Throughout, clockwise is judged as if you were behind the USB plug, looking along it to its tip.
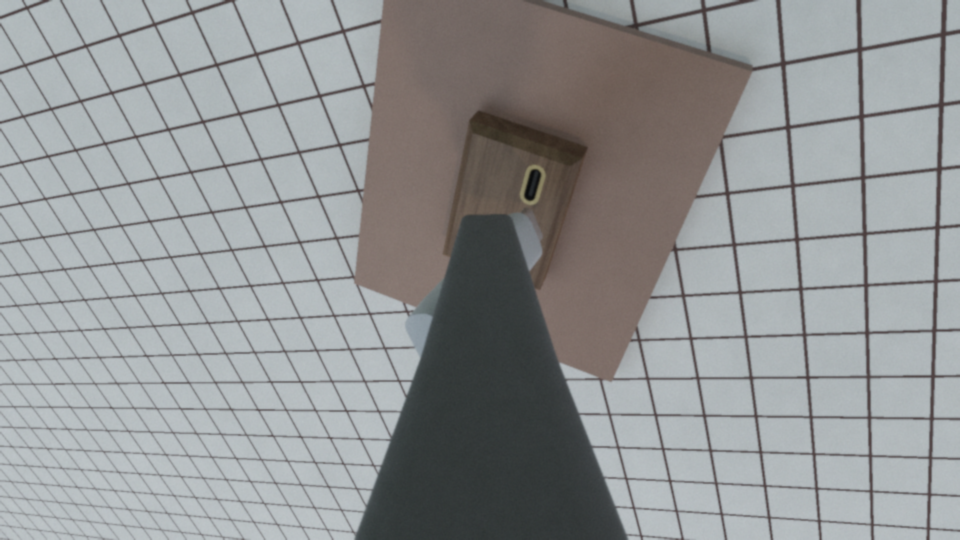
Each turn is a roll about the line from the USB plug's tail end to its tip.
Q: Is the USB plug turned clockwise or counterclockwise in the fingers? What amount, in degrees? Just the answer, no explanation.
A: Counterclockwise, 24°
